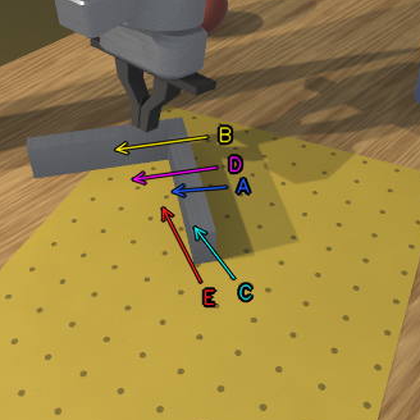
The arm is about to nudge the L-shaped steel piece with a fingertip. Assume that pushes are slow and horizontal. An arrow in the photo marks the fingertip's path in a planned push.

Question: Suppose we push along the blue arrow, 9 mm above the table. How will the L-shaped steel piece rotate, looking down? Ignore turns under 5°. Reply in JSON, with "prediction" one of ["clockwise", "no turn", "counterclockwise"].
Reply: {"prediction": "clockwise"}
